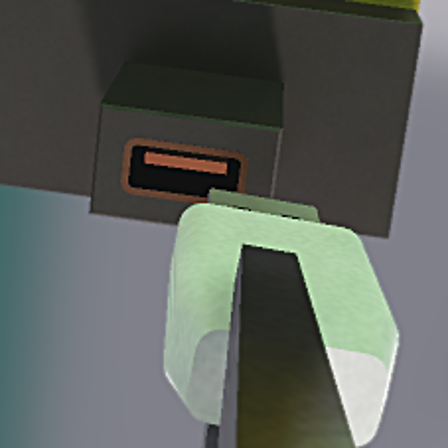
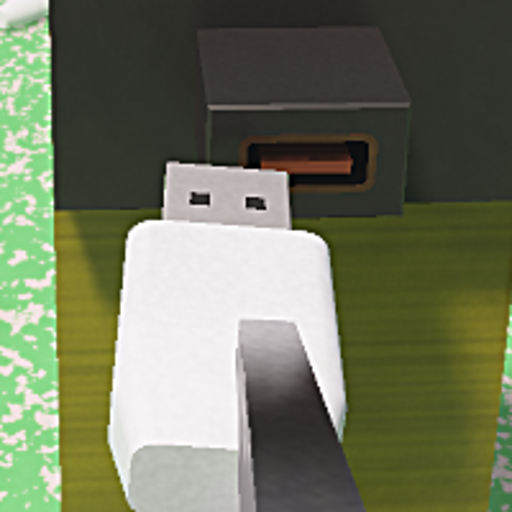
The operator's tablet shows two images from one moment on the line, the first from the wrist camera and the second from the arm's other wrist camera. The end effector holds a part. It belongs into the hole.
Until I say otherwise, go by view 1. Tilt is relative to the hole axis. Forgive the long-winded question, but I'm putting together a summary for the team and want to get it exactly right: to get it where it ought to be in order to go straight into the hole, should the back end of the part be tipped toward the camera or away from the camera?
Away
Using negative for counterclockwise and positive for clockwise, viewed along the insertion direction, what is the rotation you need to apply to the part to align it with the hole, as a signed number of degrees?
-4°
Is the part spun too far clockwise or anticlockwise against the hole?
clockwise
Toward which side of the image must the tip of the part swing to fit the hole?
Right
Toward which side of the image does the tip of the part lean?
Left
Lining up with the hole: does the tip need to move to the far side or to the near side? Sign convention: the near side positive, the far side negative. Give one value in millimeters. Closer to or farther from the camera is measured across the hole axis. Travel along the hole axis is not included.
1
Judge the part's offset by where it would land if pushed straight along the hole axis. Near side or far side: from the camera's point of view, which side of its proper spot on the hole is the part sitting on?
Far side
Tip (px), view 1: [259, 216]
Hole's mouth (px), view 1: [184, 173]
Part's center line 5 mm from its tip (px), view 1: [261, 232]
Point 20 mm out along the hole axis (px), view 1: [163, 249]
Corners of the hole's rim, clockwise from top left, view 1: [132, 144], [241, 159], [235, 201], [127, 186]
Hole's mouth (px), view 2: [307, 164]
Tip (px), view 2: [225, 184]
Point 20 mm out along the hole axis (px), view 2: [338, 279]
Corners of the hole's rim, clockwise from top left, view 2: [247, 143], [369, 140], [366, 184], [246, 187]
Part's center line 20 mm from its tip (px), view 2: [226, 325]
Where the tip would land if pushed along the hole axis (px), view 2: [220, 153]
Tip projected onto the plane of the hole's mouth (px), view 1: [260, 195]
